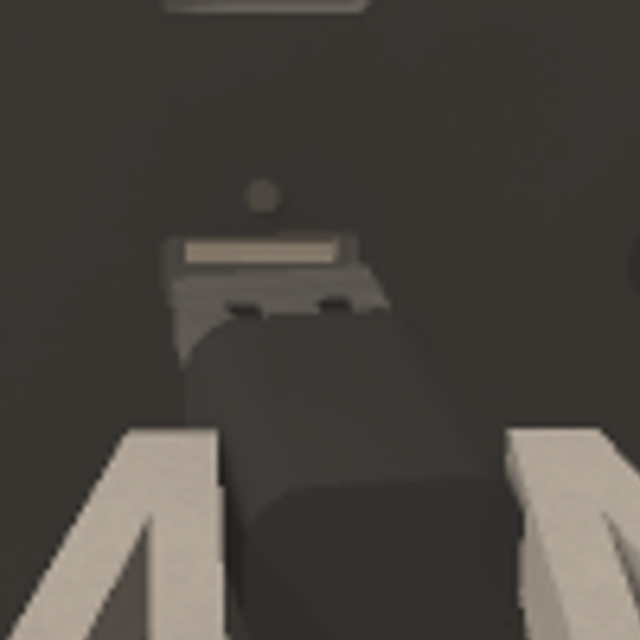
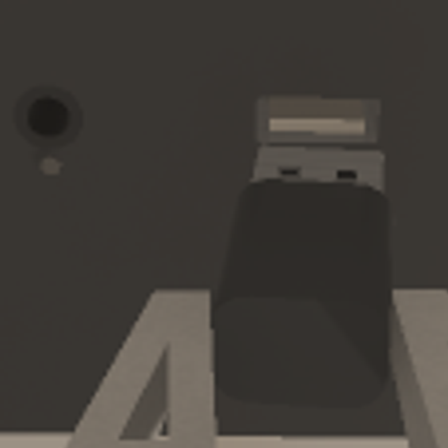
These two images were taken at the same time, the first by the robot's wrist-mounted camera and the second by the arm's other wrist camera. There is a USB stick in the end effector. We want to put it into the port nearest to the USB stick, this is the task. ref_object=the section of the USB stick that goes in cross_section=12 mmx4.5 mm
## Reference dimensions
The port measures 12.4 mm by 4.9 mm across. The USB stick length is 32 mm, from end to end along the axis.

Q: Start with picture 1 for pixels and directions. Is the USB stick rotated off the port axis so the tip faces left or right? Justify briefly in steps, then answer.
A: Tip at (271, 303)
30 mm back along its center line: (374, 546)
If it were straight, that would be at (317, 563)
The difference has a component of 59.0 px right
At about 20.05 px/mm, that's 59.0 / 20.05 = 2.9 mm
Its back end leans asin(2.9 / 30) = 6° that way, so its tip points left
Answer: Left
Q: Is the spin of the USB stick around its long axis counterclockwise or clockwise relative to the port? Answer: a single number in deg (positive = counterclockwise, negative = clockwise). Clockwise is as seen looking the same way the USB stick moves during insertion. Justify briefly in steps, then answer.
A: Across its tip, its midline runs from (174, 310) to (368, 297)
Matched to the port, that would run from (174, 310) to (368, 297)
So it's rolled about 0°
Answer: 0
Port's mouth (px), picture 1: (261, 270)
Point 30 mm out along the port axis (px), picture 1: (302, 507)
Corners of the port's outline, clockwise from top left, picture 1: (164, 237), (359, 233), (357, 303), (164, 307)
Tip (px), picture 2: (320, 168)
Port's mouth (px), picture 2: (317, 120)
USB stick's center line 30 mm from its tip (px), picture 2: (300, 336)
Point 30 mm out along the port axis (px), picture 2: (332, 263)
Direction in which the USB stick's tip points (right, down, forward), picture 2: [0.10, -0.50, 0.86]
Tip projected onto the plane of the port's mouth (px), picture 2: (316, 134)
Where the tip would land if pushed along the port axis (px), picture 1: (262, 249)
